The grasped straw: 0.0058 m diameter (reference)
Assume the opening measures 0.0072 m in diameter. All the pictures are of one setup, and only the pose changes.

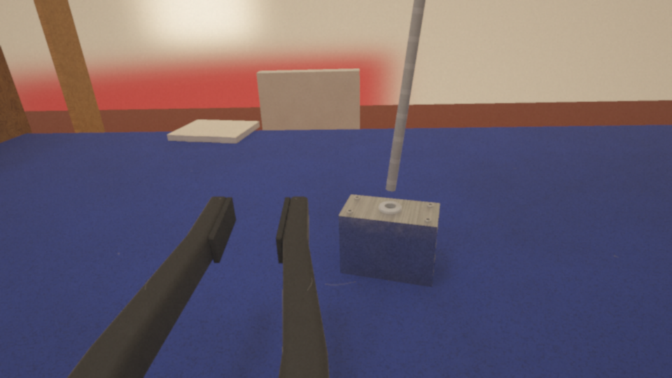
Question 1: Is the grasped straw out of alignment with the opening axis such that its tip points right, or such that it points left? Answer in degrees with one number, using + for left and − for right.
6
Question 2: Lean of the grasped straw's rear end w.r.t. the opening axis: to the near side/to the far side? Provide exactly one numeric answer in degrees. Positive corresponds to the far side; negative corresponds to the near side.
2
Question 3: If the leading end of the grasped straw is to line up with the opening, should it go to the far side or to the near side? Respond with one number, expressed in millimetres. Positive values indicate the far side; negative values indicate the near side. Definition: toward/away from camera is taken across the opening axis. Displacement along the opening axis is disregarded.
2.2
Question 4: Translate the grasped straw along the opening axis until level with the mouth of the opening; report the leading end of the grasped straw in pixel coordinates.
(390, 207)

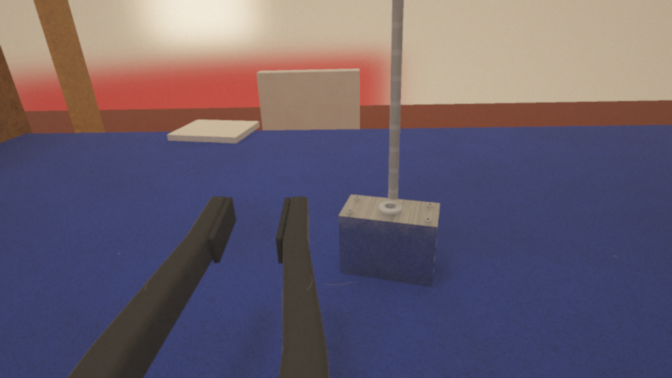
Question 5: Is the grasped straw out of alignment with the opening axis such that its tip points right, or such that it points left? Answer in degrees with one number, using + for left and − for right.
-1
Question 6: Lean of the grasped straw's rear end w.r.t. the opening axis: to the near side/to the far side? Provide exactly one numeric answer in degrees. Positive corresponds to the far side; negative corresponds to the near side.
-1
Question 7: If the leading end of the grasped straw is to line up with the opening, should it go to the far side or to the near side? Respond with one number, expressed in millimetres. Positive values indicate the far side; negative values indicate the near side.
-0.5
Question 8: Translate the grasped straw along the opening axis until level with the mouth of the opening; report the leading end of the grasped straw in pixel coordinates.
(392, 205)

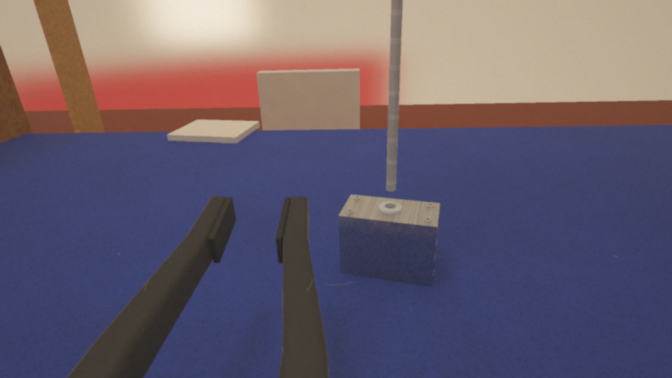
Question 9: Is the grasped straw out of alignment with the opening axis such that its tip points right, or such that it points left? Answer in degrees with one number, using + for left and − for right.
0
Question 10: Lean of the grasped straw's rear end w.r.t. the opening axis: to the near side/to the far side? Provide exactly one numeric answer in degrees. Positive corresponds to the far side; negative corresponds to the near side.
0
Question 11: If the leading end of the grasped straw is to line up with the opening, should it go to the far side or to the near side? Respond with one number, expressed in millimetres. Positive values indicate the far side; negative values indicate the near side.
0.0
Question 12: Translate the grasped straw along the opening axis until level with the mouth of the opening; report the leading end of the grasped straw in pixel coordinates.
(390, 205)

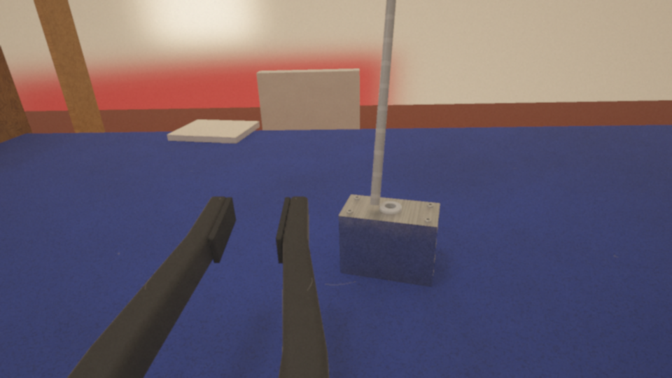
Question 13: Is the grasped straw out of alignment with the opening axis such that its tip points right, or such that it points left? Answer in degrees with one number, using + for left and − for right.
3
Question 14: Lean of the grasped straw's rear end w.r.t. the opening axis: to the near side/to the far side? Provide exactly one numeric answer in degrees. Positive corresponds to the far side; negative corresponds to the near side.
20
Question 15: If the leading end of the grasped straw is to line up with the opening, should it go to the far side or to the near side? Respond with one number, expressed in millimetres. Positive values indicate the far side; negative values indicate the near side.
1.9
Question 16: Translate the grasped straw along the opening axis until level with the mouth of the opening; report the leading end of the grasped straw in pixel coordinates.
(374, 206)

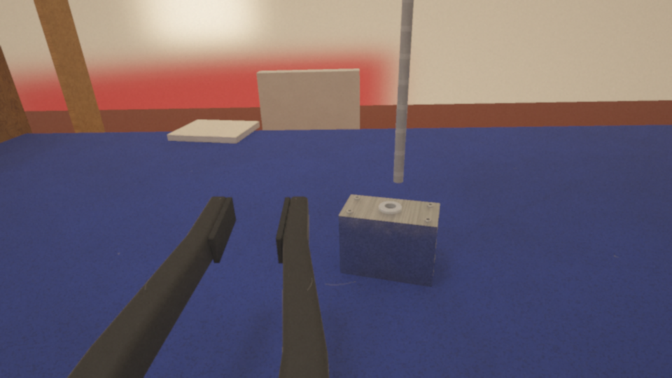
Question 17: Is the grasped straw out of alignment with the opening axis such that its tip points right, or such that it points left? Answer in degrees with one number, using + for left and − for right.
1
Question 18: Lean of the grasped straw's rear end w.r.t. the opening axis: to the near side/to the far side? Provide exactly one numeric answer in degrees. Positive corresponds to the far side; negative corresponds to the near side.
0
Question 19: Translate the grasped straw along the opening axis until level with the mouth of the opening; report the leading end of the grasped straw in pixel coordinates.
(397, 206)

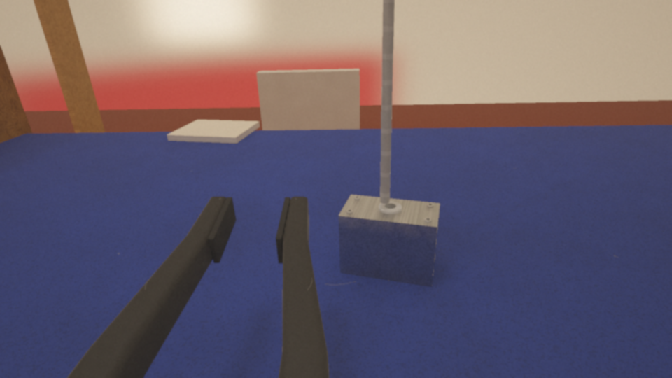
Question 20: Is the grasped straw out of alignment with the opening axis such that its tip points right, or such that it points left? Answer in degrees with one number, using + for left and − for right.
0
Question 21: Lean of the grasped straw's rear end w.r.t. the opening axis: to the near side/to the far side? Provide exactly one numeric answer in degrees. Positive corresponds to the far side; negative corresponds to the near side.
0
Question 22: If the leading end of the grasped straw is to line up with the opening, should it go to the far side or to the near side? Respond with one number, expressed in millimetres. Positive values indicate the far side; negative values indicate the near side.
1.8
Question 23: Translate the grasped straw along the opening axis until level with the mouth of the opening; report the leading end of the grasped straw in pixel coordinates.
(384, 207)

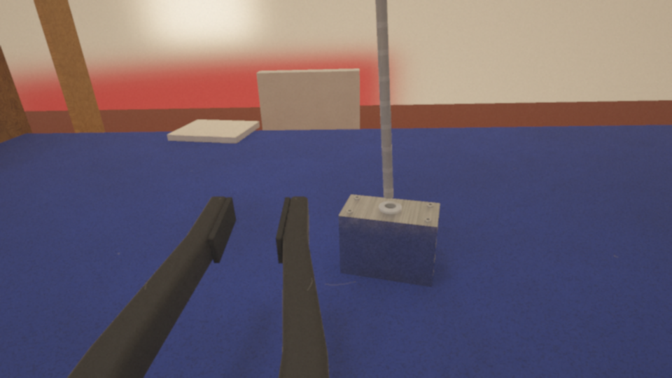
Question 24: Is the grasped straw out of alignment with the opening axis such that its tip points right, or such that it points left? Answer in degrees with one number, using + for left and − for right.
-3
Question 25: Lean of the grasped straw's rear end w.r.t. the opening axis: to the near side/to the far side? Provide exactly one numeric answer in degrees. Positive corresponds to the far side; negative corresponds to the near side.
-2
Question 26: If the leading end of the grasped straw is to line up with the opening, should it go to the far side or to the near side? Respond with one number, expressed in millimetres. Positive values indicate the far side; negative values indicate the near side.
-0.1
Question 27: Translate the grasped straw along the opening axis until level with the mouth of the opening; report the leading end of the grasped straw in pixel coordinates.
(388, 205)

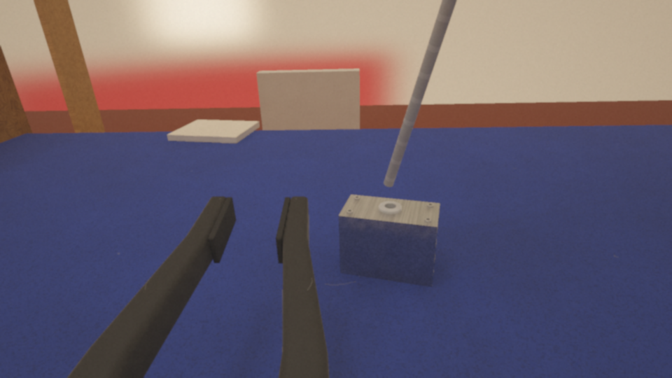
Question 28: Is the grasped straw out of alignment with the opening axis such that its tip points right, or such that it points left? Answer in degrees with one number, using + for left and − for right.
13
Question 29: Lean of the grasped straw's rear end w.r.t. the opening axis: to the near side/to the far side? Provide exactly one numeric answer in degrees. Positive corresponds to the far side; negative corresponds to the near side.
-18
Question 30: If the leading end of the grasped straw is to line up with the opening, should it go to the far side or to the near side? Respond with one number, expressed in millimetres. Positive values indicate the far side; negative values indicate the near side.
2.7
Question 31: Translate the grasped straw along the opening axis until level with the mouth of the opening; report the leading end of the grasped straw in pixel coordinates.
(387, 207)
